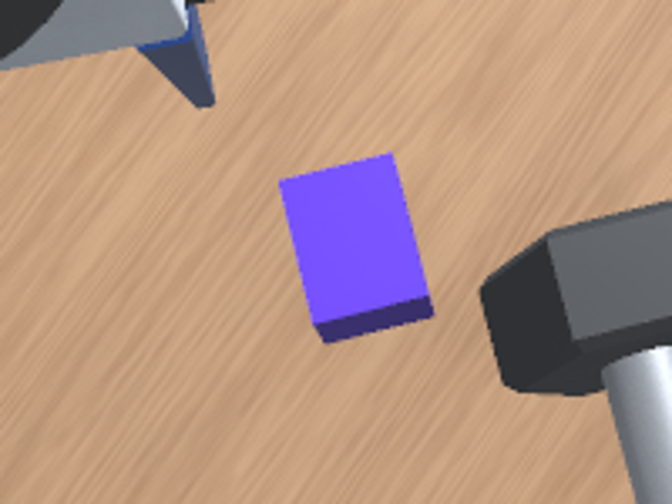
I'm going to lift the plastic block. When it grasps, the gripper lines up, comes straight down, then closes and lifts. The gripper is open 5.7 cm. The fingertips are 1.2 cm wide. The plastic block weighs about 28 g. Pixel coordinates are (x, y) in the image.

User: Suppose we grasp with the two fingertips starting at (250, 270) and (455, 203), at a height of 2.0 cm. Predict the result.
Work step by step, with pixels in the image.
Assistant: Way in: clear.
The fingers overlap it by 0.6 cm from their tips.
Width at the pads: 3.1 cm
Once gripped, the pads press on it head-on.
Weight: about 28 g
Center of mass: (358, 250), 0.2 cm horizontally from the middle of where it's gripped
The pads can hold that.
Answer: It's held firmly, and lifts cleanly.
